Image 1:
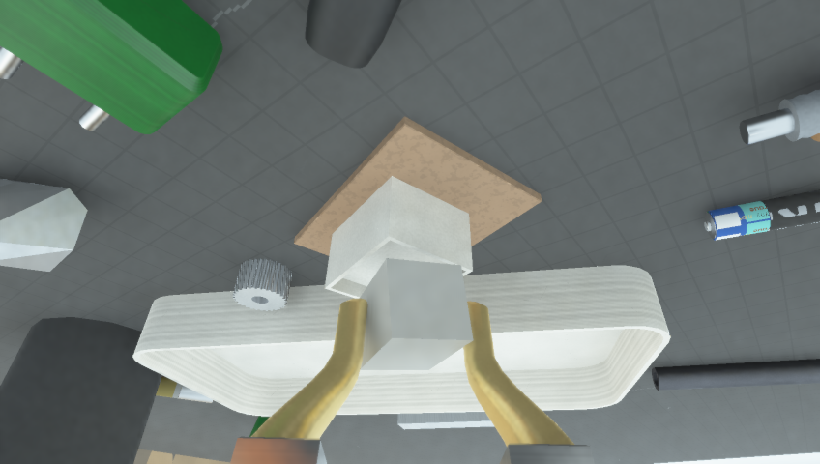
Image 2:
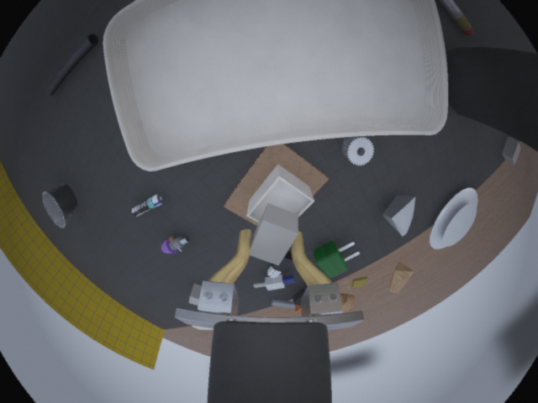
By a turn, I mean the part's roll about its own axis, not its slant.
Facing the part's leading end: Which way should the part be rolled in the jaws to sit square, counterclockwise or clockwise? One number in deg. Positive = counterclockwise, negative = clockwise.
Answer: -19.4
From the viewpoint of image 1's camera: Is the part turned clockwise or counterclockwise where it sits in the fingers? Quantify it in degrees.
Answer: 19.4° clockwise
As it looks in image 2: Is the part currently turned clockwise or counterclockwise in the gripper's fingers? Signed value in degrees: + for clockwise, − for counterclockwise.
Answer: 19.4
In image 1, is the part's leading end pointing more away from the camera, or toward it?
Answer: Away
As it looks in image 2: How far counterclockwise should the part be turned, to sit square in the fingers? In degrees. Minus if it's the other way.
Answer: 19.4
